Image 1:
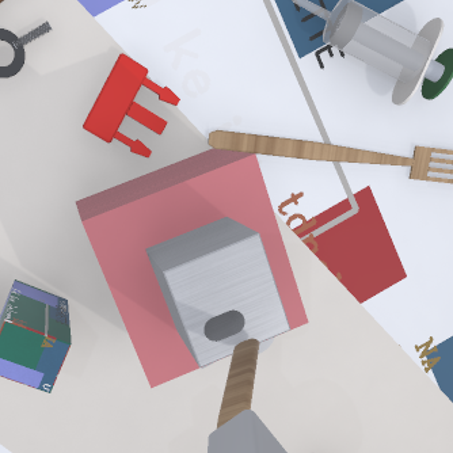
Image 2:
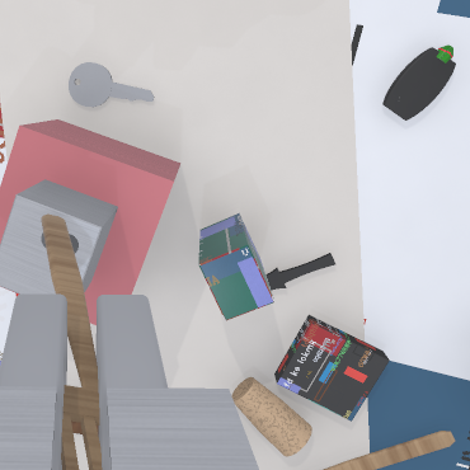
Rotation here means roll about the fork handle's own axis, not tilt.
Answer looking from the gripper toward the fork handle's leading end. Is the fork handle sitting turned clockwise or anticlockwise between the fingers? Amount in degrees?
Clockwise, 15°
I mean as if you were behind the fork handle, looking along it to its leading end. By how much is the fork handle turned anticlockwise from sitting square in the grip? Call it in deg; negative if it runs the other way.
-15
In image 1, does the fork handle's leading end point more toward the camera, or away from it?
Away
